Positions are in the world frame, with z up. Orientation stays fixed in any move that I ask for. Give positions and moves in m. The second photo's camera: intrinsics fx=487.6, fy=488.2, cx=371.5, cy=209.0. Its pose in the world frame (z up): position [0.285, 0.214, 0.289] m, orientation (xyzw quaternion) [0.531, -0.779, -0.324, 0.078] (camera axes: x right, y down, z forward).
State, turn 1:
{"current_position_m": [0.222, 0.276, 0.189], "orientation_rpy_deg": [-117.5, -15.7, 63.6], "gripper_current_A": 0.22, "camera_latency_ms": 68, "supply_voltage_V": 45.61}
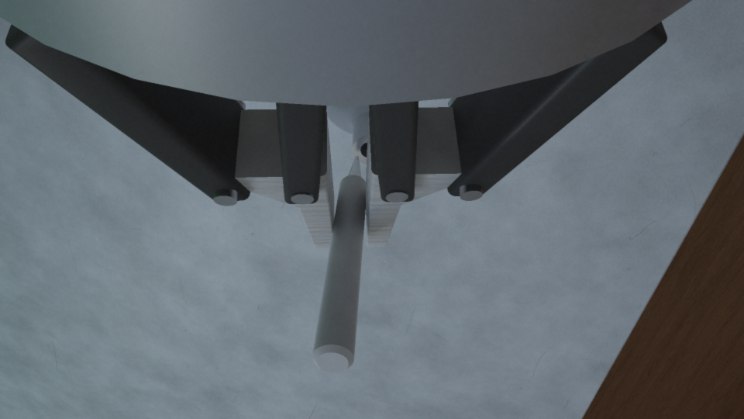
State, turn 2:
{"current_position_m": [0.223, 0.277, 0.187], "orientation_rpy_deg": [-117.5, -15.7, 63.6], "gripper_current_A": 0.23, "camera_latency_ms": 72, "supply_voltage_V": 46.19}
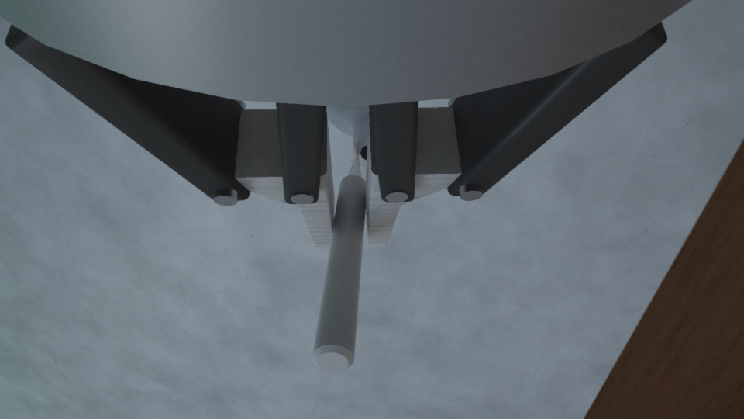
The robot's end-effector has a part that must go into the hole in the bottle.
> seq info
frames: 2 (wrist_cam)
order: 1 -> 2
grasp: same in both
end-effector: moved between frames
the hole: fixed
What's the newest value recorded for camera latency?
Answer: 72 ms
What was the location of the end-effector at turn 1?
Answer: [0.222, 0.276, 0.189]
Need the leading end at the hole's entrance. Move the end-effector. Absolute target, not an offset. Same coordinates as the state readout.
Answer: [0.222, 0.273, 0.185]
